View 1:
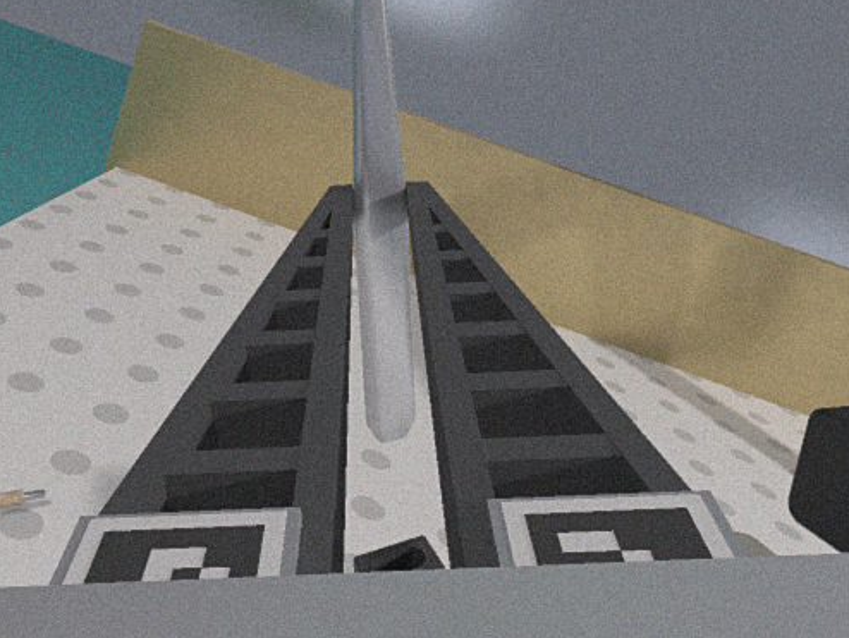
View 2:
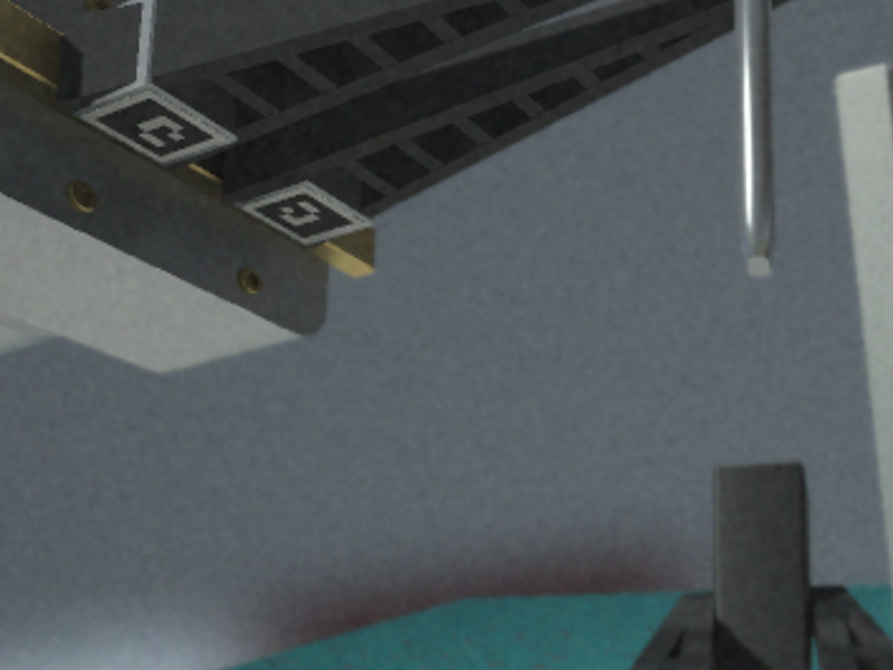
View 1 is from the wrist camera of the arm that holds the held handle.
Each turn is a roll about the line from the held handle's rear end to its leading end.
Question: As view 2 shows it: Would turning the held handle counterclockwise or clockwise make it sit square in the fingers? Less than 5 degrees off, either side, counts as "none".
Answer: counterclockwise
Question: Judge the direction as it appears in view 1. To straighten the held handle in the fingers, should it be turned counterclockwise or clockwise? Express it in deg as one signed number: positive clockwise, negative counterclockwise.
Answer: +20.7
